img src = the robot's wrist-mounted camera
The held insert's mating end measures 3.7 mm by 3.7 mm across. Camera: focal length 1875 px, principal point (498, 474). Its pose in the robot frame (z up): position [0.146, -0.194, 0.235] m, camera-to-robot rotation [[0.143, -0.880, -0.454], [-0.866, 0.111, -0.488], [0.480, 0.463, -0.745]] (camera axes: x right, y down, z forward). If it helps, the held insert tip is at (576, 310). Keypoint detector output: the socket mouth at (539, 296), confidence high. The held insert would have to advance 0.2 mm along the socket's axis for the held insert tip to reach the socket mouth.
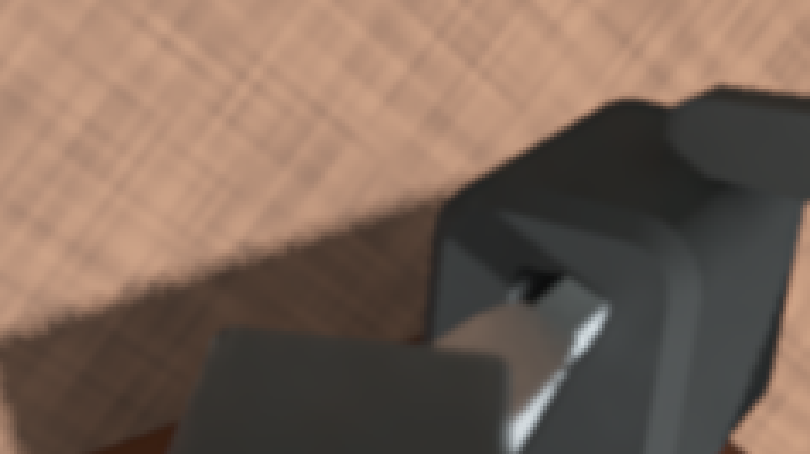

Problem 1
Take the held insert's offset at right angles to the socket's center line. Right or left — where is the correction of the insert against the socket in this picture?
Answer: Left
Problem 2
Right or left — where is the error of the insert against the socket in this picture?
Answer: Right
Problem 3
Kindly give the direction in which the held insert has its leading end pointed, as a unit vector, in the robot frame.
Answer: [0.00, -0.77, -0.64]
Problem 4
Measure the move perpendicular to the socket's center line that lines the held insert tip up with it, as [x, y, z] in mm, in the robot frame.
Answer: [0.1, 1.7, -2.3]
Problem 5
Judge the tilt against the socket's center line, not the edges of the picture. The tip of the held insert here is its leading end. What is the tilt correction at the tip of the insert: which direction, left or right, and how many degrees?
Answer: Right, 2°
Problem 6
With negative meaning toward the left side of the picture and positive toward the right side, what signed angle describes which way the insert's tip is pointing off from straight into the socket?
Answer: -2°
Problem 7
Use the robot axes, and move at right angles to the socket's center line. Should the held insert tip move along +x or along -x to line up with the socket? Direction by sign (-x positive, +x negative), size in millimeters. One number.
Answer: -0.1
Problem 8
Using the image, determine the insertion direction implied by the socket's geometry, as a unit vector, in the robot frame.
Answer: [0.00, -0.79, -0.61]
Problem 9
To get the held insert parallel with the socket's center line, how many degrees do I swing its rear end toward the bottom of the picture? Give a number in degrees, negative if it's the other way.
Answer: 0
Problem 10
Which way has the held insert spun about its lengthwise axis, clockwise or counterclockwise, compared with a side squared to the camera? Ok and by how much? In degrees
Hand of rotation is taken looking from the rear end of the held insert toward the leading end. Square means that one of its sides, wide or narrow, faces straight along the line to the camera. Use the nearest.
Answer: Counterclockwise, 15°
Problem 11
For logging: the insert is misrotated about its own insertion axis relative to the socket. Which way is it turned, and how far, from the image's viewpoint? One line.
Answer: clockwise 21 degrees
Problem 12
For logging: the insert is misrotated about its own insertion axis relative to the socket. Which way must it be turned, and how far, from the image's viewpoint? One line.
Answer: counterclockwise 21 degrees
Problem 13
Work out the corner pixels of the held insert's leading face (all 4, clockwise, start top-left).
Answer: (566, 274), (611, 303), (586, 345), (542, 316)
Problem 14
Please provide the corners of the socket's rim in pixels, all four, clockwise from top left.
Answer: (517, 263), (569, 276), (562, 329), (510, 315)
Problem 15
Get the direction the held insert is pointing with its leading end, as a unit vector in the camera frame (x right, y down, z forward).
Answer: [0.36, -0.38, 0.85]
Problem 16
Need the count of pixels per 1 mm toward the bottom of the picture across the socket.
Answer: 13.8
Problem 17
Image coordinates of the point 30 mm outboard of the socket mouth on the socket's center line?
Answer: (335, 453)
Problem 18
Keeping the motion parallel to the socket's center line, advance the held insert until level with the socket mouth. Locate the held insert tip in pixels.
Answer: (577, 309)
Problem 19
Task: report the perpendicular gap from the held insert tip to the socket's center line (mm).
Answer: 2.8 mm
